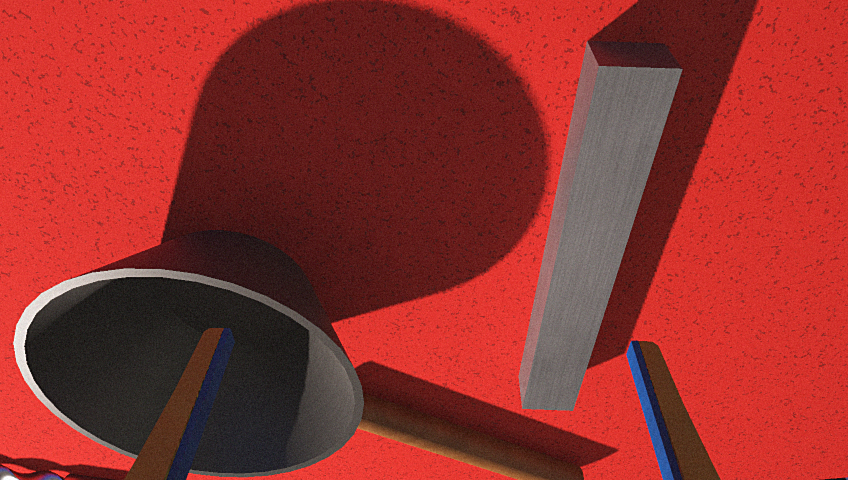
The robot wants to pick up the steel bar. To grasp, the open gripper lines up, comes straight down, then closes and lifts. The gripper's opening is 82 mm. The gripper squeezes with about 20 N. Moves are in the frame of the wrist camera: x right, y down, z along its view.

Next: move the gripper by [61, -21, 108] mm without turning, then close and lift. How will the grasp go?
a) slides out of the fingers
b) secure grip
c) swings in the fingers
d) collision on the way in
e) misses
b

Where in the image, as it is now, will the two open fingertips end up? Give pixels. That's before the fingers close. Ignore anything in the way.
[477, 237] and [687, 243]

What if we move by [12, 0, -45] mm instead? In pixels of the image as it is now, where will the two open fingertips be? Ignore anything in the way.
[218, 387] and [840, 407]

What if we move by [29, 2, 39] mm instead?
[384, 317] and [686, 326]

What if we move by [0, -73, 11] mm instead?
[248, 4] and [611, 12]

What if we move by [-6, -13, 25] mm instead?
[242, 267] and [569, 277]

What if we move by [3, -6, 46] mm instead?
[295, 287] and [582, 296]

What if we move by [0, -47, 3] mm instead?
[238, 114] and [622, 124]
